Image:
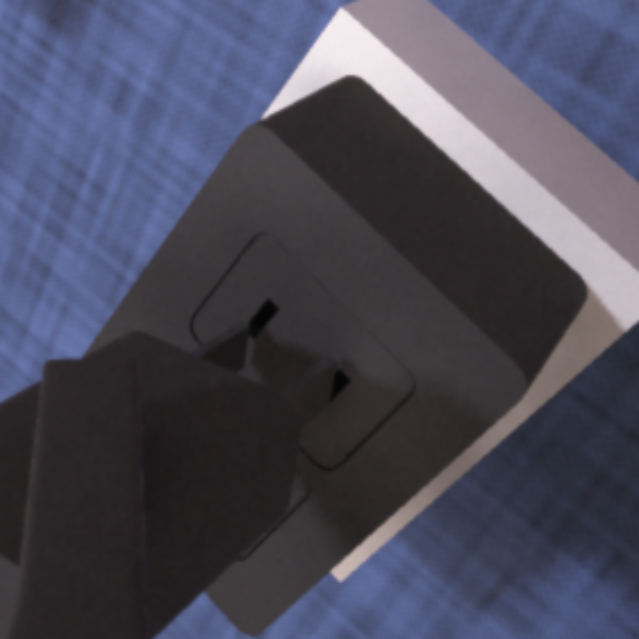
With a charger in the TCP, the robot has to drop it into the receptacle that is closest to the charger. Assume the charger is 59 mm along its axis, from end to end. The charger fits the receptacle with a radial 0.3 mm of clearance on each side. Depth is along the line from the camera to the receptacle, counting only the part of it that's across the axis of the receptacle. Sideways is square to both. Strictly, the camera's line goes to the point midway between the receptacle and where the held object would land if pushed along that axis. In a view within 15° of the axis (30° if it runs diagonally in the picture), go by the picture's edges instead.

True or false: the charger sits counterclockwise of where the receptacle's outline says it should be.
True.
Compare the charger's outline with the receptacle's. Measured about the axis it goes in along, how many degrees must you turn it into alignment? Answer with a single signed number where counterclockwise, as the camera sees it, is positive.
-29 degrees
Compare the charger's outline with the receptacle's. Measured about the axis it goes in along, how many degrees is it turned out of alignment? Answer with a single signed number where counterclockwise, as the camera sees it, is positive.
+29 degrees
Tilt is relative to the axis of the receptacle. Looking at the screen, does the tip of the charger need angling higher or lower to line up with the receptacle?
Higher
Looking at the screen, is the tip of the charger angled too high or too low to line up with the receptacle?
Too low
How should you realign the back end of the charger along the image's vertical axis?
Tilt it down
